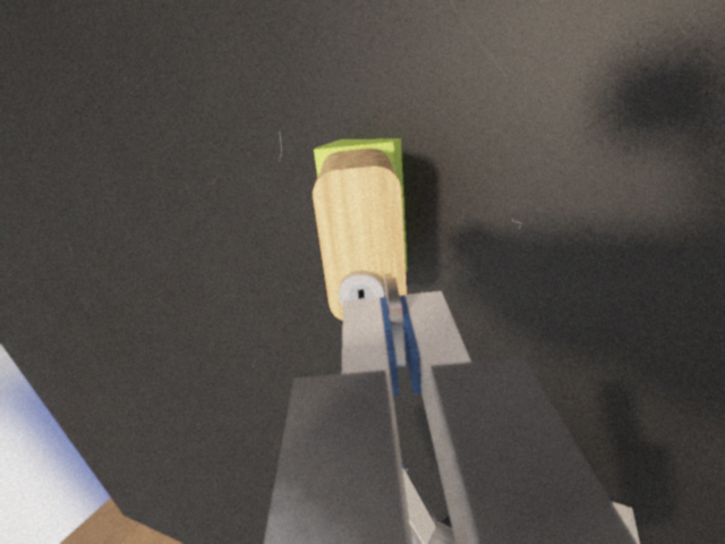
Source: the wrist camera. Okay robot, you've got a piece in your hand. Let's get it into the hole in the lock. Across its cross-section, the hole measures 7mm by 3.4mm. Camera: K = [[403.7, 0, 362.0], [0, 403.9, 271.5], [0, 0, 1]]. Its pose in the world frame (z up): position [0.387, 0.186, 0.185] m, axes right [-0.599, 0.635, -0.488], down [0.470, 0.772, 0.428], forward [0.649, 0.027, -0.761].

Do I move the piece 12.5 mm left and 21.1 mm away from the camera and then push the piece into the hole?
Yes. It's already straight, so go ahead.

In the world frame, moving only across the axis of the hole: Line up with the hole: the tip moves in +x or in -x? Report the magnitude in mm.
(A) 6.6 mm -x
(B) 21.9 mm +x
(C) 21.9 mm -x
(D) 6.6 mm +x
B

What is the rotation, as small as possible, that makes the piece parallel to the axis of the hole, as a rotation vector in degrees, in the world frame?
[0, 0, 0]

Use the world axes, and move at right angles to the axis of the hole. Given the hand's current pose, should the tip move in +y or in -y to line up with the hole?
+y

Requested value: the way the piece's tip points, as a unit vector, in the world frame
[0.38, -0.33, -0.86]

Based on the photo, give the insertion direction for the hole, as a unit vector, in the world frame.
[0.39, -0.33, -0.86]

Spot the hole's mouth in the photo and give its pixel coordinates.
(361, 295)

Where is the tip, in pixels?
(387, 275)

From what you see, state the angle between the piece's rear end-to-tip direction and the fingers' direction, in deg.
1°

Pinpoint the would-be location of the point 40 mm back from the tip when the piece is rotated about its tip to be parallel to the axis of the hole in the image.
(397, 330)

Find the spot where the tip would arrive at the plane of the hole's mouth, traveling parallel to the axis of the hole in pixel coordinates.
(383, 253)
